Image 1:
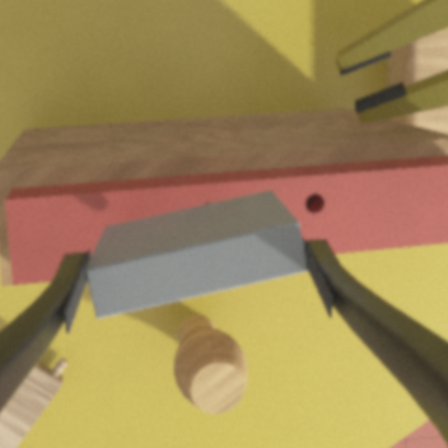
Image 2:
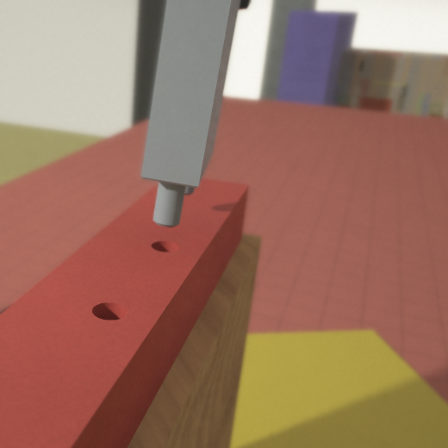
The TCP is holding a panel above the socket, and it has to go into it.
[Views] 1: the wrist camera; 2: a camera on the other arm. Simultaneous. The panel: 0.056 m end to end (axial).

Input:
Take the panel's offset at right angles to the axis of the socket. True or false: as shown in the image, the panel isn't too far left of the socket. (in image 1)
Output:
False

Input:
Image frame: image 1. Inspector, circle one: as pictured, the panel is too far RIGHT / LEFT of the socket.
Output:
Left

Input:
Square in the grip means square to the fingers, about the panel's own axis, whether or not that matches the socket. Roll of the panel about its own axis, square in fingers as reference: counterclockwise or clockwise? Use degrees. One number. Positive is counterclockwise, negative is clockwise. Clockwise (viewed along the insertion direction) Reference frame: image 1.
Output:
+9

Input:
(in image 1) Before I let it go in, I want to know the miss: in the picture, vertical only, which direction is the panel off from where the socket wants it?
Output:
Down

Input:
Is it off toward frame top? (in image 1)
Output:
No

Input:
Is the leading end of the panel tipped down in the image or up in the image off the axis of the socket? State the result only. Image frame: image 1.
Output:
Down

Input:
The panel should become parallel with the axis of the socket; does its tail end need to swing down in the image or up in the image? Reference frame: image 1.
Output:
Down

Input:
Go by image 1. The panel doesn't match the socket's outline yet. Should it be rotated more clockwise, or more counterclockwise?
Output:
It should be rotated more clockwise.

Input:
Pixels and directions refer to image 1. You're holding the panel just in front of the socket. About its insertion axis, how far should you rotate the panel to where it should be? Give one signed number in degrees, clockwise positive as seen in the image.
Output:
+9°

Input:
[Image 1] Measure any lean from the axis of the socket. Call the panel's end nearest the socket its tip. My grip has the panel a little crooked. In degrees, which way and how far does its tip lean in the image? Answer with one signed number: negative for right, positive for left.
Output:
-7°

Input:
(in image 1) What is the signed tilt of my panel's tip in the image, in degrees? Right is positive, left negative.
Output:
7°
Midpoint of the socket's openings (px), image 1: [262, 207]
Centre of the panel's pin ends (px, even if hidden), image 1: [192, 220]
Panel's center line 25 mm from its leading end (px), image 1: [194, 239]
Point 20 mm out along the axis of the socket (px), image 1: [279, 223]
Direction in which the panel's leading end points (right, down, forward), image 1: [-0.06, -0.09, 0.99]
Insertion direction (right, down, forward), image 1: [-0.18, -0.13, 0.98]
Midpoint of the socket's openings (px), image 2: [140, 275]
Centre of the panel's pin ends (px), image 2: [175, 206]
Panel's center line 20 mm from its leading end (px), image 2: [190, 117]
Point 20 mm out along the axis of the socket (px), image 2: [147, 178]
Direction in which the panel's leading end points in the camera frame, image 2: [-0.13, 0.95, 0.29]
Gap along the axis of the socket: 7.4 mm
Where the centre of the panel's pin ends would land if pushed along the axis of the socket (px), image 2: [172, 237]
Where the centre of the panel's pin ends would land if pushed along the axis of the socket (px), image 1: [188, 214]
